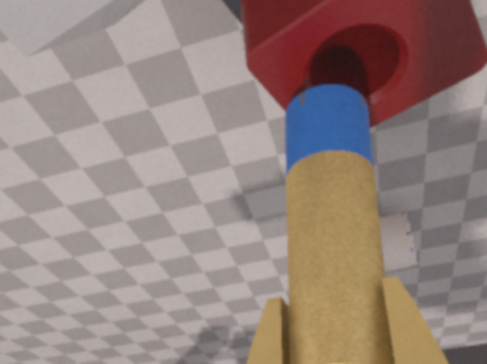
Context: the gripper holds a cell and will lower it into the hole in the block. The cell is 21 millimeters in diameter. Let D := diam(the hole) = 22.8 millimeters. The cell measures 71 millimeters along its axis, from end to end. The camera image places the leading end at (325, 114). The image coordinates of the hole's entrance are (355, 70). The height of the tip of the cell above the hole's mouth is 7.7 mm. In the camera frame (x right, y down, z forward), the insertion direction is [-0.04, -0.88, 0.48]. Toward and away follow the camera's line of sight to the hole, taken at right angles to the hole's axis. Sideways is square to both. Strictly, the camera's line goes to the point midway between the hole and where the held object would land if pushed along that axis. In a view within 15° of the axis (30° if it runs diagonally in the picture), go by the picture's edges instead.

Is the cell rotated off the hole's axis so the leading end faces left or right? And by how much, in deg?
Right, 6°

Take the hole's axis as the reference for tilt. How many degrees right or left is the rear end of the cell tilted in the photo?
6° left.

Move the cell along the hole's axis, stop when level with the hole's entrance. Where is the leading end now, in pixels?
(321, 93)

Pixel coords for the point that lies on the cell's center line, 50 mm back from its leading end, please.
(336, 290)

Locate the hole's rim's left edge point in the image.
(311, 85)

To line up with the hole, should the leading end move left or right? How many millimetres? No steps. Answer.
Right, 9.3 mm

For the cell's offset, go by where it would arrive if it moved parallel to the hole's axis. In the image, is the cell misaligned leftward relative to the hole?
Yes

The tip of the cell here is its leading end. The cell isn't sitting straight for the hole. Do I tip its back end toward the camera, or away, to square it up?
Toward

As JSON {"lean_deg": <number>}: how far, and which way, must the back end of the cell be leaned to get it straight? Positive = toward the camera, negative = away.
{"lean_deg": 2}

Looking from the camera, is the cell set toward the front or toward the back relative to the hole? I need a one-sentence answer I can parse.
It is set toward the back.

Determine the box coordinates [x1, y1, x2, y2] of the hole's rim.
[310, 29, 401, 106]

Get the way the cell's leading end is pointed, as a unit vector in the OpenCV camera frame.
[0.03, -0.91, 0.41]
